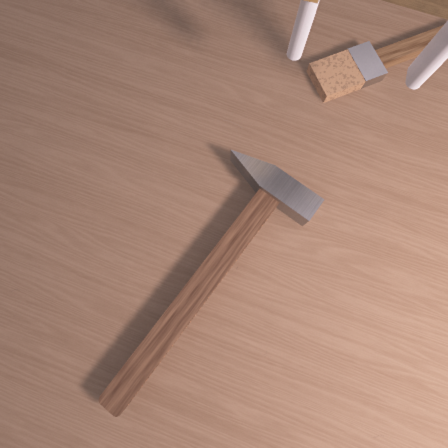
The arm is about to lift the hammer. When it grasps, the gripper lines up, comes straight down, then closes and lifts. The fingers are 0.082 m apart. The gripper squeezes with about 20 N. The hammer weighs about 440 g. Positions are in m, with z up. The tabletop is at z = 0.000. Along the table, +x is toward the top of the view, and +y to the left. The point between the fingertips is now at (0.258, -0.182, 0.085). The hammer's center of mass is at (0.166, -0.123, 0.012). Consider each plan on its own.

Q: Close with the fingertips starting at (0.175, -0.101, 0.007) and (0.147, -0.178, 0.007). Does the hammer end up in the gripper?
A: Yes

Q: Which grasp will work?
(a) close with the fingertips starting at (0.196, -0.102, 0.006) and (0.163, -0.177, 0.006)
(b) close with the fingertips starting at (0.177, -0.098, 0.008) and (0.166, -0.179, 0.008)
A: (b)

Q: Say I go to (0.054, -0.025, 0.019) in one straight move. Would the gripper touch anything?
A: No.
